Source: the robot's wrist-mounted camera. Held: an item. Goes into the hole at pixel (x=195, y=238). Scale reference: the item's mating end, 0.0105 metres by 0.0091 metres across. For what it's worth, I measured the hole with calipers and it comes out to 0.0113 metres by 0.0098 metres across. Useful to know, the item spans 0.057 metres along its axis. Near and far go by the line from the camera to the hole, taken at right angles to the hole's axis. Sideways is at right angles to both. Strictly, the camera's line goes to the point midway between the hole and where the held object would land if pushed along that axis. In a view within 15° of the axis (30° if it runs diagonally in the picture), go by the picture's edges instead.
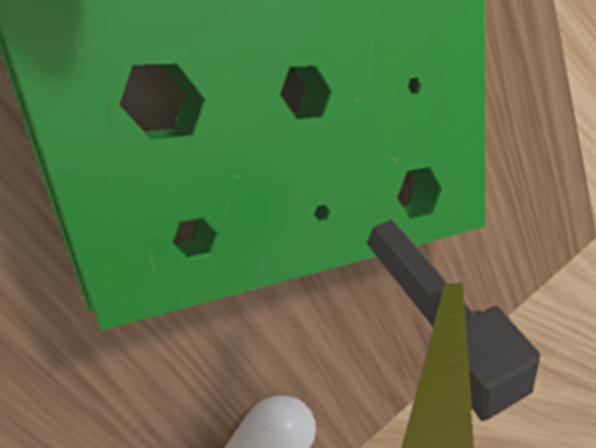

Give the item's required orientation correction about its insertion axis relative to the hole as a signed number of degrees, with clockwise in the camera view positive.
14°
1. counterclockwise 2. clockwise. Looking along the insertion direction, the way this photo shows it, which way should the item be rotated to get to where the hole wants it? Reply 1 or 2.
2
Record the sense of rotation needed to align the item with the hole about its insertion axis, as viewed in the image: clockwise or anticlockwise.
clockwise
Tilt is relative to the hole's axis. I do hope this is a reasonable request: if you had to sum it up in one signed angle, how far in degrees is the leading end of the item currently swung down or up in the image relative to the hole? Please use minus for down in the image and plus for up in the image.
+20°
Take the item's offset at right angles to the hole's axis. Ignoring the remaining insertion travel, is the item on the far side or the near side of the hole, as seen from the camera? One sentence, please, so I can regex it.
It is on the far side.
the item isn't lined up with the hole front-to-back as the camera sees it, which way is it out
back, away from the camera
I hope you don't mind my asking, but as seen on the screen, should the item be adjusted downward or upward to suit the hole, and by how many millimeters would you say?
Downward, 23.5 mm
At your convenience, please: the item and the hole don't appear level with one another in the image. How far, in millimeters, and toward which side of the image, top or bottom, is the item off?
Toward the top, 23.5 mm
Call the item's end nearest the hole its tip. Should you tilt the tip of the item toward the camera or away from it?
away
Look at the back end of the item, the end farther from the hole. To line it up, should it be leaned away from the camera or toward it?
Toward it
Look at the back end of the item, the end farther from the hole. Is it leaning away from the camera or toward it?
Away
